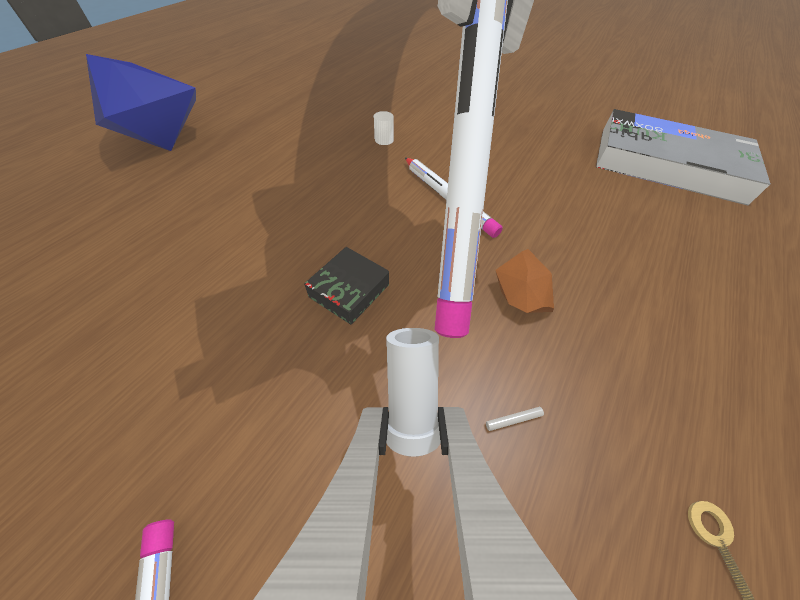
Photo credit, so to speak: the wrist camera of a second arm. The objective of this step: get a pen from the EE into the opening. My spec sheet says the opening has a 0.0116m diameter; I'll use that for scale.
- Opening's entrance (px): (412, 336)
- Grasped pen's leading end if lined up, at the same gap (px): (412, 328)

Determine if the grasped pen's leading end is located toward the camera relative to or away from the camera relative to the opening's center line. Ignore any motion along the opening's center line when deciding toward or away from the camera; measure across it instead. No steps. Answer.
Toward

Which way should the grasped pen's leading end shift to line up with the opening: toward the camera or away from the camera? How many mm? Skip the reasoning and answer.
Away, 4 mm

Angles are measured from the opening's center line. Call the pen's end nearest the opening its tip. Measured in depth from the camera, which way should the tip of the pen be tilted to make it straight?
Away from the camera

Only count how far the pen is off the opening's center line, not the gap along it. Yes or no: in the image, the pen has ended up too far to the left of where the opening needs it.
No

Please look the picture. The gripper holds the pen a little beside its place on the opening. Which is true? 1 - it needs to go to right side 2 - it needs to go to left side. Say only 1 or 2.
2

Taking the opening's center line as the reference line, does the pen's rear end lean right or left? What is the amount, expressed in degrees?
Right, 5°
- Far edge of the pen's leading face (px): (450, 329)
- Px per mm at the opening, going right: 3.1
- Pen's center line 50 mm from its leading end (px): (469, 159)
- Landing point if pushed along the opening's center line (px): (450, 342)
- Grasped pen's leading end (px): (451, 333)
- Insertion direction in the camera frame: [0.01, 0.96, 0.28]
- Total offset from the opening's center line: 13 mm
